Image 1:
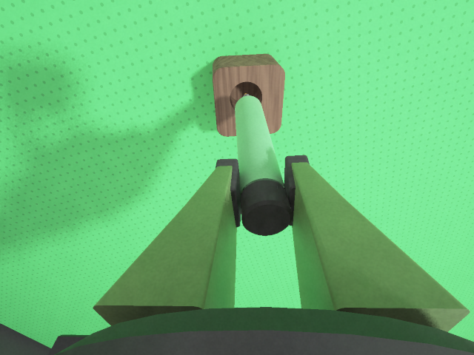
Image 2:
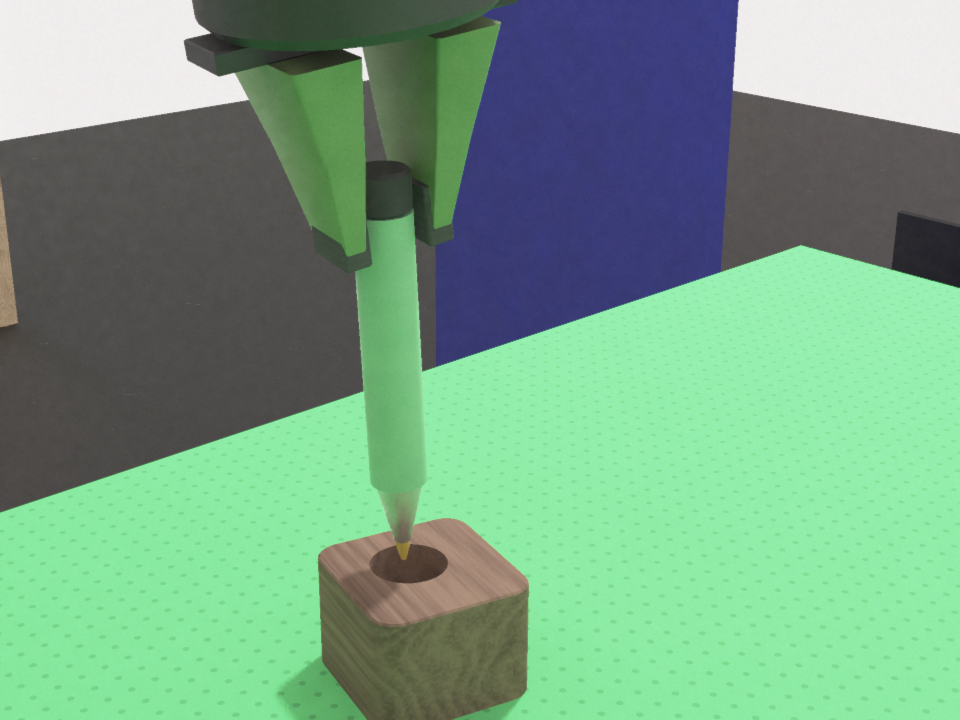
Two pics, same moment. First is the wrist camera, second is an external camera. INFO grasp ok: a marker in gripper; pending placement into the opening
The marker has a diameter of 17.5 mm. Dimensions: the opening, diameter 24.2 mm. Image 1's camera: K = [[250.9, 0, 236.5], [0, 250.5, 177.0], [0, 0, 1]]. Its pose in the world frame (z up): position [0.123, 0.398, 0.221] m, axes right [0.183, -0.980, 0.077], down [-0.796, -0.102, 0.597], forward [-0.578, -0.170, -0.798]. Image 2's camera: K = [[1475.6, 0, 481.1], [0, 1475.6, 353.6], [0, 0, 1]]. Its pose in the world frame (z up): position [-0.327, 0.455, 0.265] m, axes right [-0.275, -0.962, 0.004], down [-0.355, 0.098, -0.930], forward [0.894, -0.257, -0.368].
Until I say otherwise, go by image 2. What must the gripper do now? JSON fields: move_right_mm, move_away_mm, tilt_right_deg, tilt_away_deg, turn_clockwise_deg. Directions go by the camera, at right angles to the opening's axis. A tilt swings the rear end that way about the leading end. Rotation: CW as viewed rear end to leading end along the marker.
{"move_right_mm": 1.5, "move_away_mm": -2.8, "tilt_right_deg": 2, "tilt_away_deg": 2, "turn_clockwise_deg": 0}
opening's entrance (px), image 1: (246, 98)
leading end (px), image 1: (245, 94)
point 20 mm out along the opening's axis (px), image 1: (249, 108)
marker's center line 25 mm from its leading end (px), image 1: (248, 107)
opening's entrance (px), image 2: (408, 563)
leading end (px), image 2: (403, 558)
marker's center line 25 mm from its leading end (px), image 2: (399, 487)
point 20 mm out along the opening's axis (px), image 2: (407, 505)
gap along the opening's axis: 0.2 mm
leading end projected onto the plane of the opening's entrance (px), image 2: (403, 558)
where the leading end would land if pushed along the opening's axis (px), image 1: (245, 94)
